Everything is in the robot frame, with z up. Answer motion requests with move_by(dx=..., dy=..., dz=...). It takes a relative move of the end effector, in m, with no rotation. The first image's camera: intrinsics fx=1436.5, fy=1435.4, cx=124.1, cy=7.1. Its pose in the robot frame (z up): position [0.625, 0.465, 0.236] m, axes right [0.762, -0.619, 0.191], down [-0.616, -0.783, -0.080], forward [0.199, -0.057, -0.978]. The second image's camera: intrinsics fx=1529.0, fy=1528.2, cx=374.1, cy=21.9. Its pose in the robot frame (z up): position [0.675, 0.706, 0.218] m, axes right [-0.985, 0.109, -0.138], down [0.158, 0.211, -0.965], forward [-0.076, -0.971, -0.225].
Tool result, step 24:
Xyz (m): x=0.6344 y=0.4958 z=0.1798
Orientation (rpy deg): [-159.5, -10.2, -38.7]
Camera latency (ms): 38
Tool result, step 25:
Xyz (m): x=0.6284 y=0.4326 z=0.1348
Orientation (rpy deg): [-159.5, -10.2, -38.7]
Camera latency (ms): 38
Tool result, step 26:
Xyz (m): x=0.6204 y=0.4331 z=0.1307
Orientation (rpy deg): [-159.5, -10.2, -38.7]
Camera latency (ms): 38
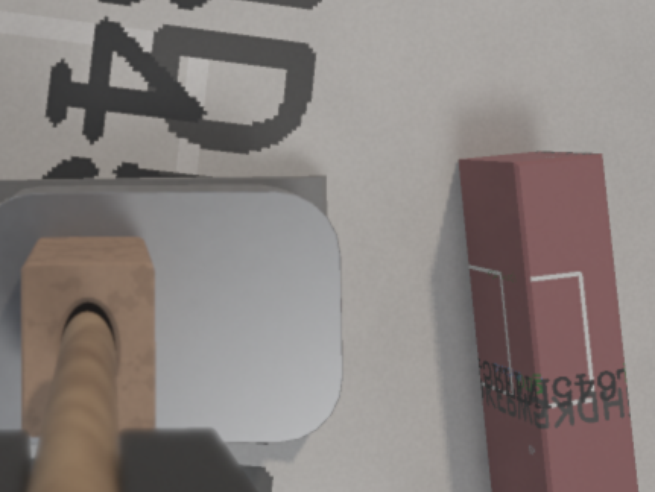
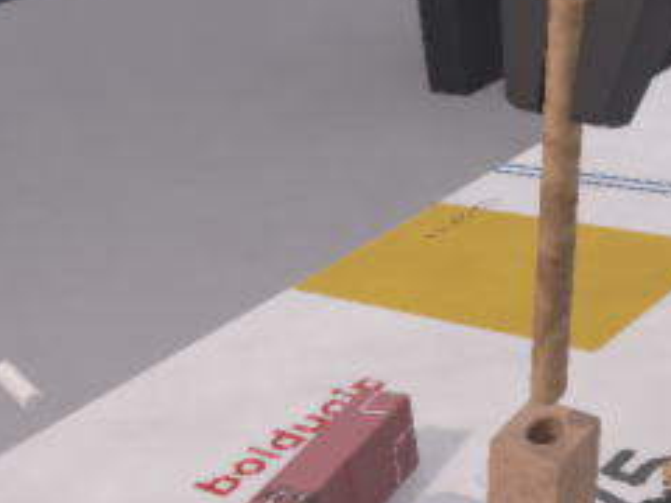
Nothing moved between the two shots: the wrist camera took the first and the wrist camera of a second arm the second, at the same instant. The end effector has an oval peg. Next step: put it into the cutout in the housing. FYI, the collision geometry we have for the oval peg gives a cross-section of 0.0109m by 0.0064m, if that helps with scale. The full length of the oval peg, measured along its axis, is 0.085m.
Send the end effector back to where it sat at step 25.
move_by(dx=0.0080, dy=-0.0005, dz=0.0041)
